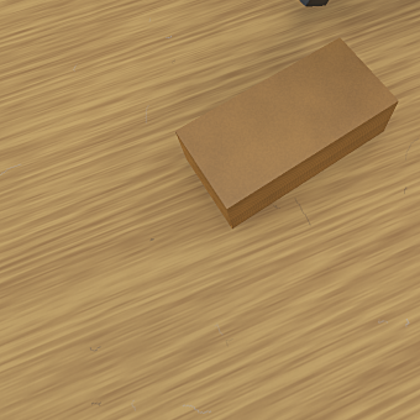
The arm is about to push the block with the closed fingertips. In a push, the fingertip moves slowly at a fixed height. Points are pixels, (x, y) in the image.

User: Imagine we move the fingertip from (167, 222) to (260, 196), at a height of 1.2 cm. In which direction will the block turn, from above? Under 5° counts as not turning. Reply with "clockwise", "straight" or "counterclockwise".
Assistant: counterclockwise
